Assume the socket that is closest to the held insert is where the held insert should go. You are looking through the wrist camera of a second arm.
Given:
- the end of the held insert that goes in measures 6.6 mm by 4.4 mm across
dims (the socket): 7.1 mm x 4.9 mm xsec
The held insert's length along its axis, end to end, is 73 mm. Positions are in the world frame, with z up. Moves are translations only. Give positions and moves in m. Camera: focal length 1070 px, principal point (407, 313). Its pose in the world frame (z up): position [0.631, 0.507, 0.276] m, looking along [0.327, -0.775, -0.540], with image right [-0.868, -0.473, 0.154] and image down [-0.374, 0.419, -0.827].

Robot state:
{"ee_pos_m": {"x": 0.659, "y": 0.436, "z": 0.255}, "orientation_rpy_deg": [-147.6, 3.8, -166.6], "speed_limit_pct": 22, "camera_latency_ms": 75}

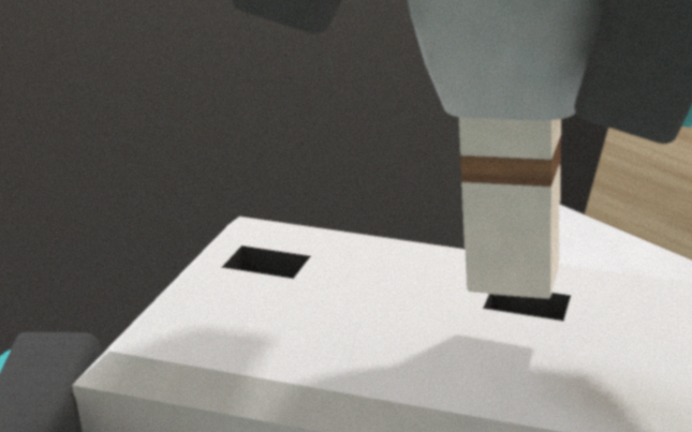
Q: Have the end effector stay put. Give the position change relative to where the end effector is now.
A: {"x": 0.000, "y": 0.000, "z": 0.000}
